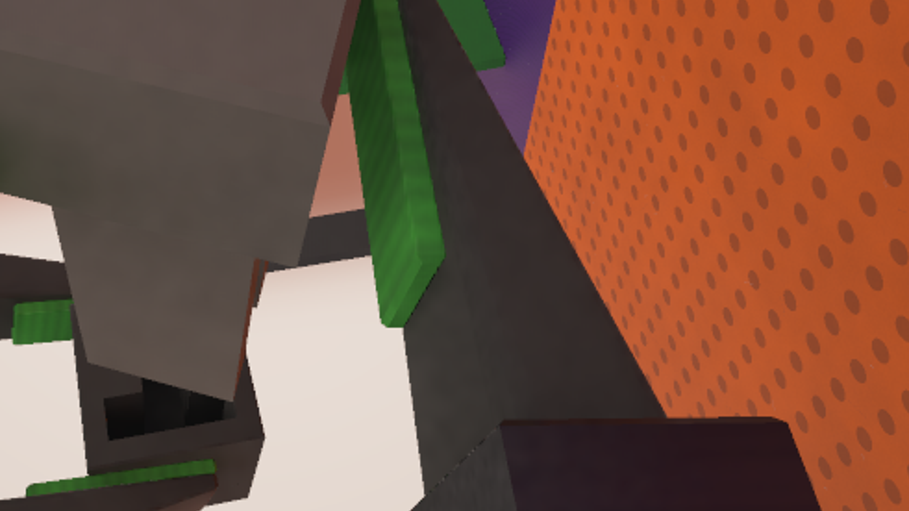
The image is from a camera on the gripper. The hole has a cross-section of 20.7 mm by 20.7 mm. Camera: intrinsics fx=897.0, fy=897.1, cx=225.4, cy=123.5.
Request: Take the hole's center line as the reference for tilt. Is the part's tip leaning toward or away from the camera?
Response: It's leaning away from the camera.
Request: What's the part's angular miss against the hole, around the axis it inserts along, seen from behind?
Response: 26 degrees clockwise
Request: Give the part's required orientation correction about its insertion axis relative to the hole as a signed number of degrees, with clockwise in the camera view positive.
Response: -26°
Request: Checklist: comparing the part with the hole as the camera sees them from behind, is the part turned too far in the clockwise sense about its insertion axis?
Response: Yes
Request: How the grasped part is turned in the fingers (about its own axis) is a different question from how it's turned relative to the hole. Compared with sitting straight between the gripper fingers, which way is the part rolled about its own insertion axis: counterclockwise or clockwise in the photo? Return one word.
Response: clockwise
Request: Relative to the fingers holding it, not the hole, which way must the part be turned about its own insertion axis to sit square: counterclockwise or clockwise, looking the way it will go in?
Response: Counterclockwise
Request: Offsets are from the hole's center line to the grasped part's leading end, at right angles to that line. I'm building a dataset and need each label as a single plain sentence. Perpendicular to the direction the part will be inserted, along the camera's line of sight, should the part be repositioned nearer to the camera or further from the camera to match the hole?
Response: It should be repositioned further from the camera.
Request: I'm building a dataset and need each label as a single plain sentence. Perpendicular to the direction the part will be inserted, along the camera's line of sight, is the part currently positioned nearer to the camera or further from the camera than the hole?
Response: It is positioned nearer to the camera.
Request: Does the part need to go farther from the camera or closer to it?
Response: Farther from the camera, by 2.6 mm.
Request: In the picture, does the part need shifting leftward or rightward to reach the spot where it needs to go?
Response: It needs shifting leftward.
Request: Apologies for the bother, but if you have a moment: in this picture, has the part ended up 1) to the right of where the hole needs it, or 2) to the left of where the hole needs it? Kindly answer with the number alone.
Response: 1
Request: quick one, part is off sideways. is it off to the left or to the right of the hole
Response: to the right
